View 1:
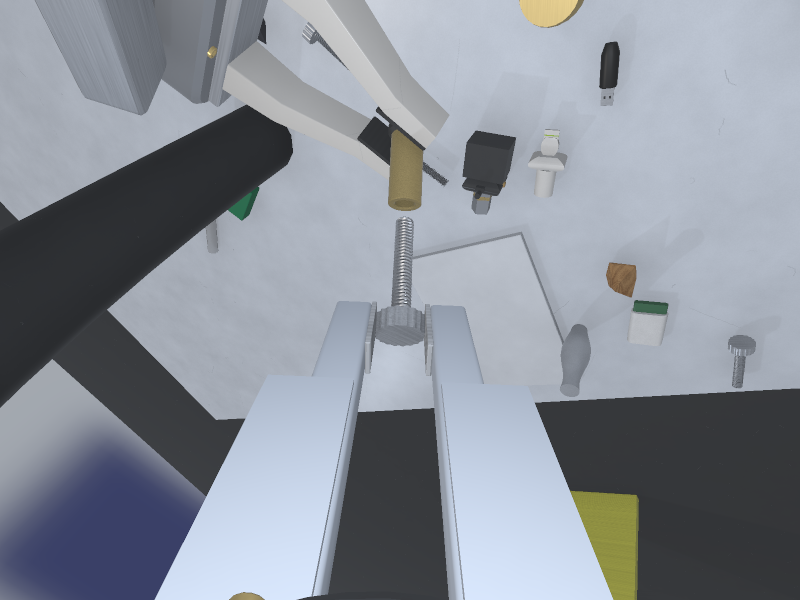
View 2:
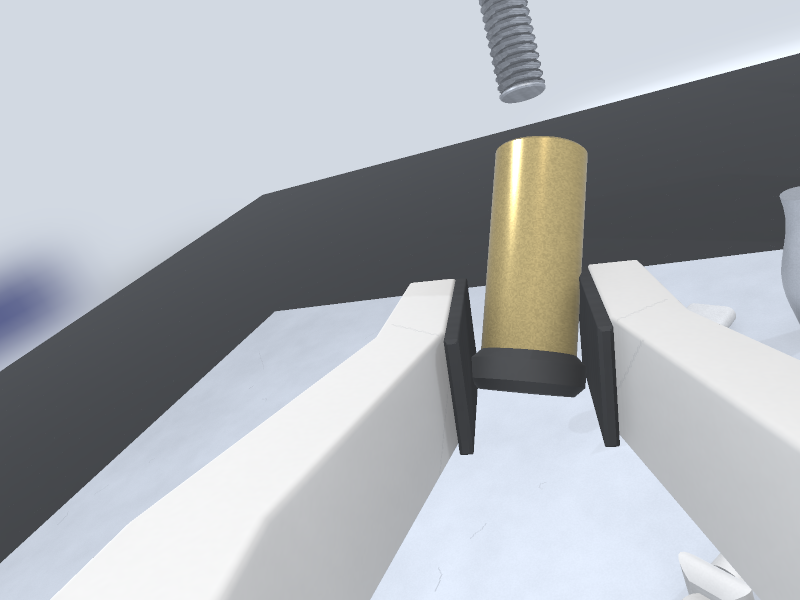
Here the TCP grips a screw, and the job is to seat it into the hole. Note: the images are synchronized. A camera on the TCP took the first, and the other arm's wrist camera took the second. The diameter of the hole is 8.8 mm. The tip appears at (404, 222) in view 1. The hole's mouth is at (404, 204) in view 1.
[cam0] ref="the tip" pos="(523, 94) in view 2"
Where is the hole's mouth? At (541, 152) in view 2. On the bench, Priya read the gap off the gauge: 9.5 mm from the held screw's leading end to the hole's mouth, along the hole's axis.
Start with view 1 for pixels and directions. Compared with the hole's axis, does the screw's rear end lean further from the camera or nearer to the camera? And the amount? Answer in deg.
Nearer, 17 degrees
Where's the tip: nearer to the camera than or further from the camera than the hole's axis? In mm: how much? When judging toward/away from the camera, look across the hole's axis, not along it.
Nearer, 3.8 mm
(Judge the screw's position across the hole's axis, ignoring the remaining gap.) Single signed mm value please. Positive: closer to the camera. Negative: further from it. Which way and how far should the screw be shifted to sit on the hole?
-3.8
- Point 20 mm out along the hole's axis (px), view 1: (402, 247)
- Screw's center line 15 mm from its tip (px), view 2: (504, 9)
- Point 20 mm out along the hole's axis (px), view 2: (548, 41)
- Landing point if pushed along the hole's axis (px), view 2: (519, 149)
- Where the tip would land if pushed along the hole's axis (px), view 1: (405, 201)
